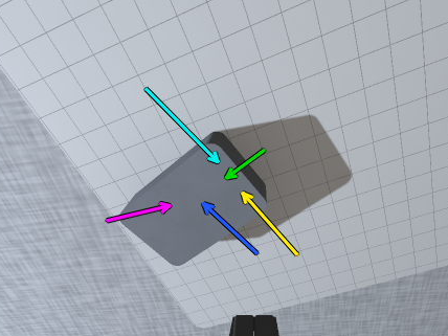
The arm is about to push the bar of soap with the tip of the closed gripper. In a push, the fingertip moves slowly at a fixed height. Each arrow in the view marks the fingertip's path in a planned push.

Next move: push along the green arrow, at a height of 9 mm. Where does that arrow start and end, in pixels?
From (263, 150) to (226, 177)

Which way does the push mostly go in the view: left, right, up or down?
left

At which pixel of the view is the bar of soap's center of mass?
(195, 202)

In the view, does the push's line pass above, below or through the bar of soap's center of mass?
Through it

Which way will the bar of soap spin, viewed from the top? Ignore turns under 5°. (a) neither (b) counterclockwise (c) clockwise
a
